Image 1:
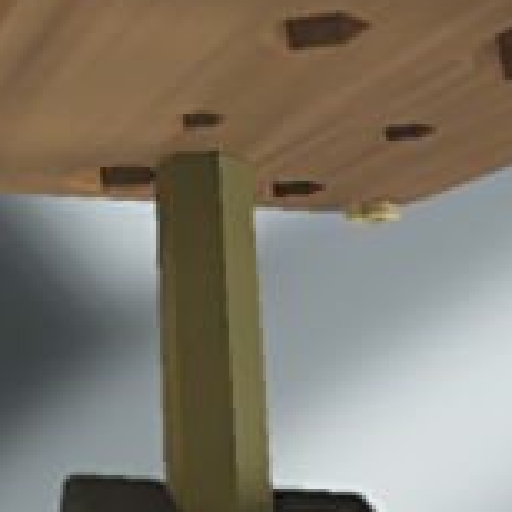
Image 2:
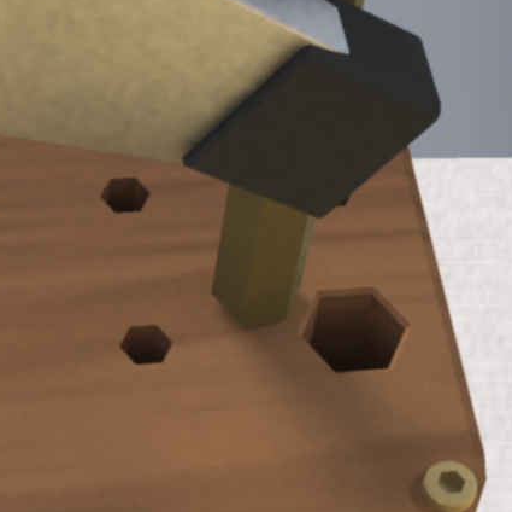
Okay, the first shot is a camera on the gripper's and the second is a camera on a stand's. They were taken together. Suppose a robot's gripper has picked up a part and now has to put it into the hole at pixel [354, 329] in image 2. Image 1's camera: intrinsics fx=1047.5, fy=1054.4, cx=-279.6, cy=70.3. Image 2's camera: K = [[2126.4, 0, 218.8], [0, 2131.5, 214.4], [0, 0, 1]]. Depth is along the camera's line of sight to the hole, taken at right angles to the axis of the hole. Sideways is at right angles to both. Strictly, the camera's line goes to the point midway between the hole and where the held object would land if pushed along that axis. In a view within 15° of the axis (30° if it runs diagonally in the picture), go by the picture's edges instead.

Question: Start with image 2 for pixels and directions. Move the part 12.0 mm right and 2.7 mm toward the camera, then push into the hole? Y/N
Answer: No. Tilt the part's rear end 2 deg away from the camera, pivoting on its tip. Then make that move, and slide it straight in.
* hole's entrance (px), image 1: (117, 179)
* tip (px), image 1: (200, 161)
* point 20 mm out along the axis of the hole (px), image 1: (129, 339)
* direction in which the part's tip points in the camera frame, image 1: [0.10, -0.94, 0.33]
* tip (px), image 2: (255, 291)
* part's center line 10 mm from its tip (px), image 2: (265, 241)
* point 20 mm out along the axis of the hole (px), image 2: (376, 222)
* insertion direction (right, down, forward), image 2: [-0.07, 0.62, 0.78]
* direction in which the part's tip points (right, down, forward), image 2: [-0.10, 0.59, 0.80]
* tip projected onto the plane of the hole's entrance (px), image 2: (255, 293)
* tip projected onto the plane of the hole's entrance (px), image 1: (200, 158)

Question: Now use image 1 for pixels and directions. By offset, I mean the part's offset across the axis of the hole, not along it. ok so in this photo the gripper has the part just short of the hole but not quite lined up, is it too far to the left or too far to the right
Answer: too far to the right

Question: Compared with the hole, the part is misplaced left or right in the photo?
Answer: Right
